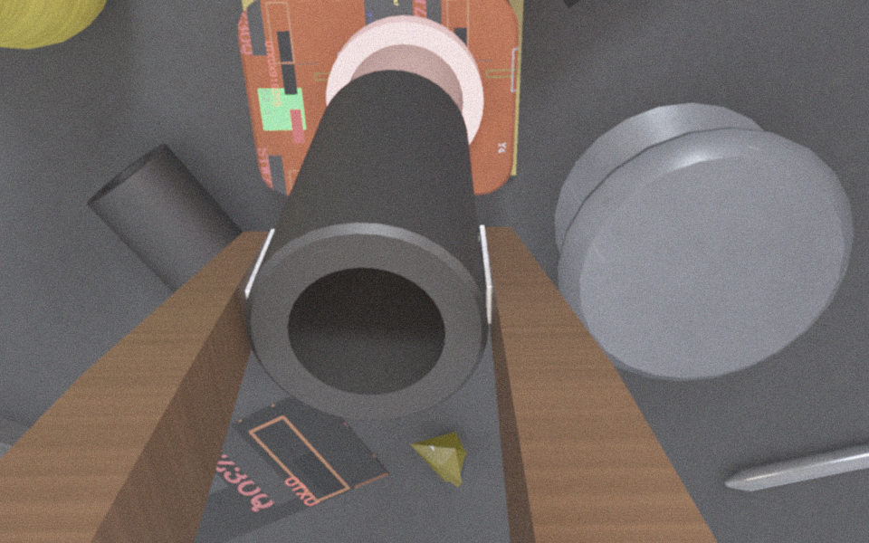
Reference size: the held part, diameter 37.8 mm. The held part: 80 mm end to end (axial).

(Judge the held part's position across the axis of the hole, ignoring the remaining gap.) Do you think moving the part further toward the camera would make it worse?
Yes

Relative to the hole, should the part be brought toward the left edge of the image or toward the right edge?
It should be brought toward the right edge.

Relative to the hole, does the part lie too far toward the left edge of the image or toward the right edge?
It lies too far toward the left edge.

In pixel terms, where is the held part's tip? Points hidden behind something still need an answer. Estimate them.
(393, 144)

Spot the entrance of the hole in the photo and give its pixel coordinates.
(404, 103)

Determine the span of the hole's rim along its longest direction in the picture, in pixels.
117

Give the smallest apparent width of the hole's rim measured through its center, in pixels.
113

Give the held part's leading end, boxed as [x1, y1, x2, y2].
[318, 70, 467, 211]

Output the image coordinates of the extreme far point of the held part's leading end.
(385, 211)

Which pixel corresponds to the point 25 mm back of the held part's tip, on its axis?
(387, 186)

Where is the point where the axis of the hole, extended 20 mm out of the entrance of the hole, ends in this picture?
(402, 124)

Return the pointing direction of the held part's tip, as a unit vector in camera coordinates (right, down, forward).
[0.00, -0.52, 0.85]

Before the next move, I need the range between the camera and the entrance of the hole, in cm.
24.1 cm

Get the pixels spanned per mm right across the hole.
3.0

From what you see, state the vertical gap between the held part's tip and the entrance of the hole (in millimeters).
61

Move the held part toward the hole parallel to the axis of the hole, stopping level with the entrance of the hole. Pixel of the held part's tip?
(403, 76)
